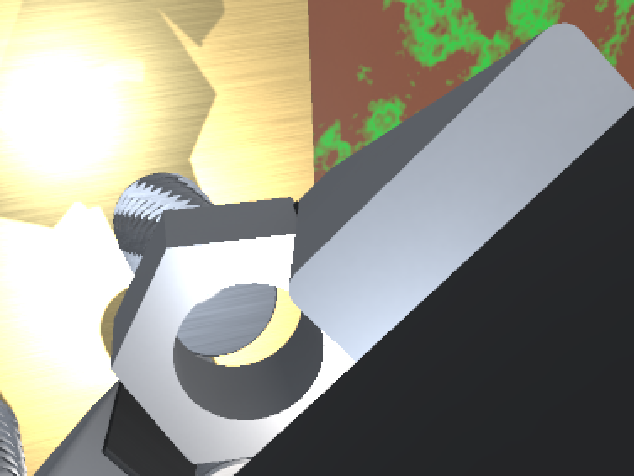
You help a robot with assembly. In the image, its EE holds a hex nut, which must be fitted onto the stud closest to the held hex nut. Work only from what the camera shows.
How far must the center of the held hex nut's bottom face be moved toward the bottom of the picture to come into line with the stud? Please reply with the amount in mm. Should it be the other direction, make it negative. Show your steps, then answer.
Leading end at [235, 305], stud at [220, 302]
Gap along the axis ≈ 5.2 mm
Pushed straight on, it lands at [227, 294]
Its miss has a component of 7.0 px toward the top of the picture
Scale that way ≈ 4.95 px/mm
Offset = 7.0 / 4.95 = 1.4 mm
=> +1.4

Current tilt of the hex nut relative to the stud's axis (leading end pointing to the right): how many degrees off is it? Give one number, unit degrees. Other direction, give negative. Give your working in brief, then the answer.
Leading end at [235, 305]
20 mm back along its center line: [248, 352]
If it were straight, that would be at [271, 352]
The difference has a component of 22.4 px to the left
At about 5.97 px/mm, that's 22.4 / 5.97 = 3.8 mm
Its rear end leans asin(3.8 / 20) = 11° that way, so its leading end points to the right
=> +11
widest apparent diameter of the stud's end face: 116 px
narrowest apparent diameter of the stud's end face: 102 px
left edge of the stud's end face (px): [163, 308]
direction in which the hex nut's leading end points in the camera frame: [-0.08, -0.37, 0.93]
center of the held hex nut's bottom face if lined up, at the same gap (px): [228, 313]
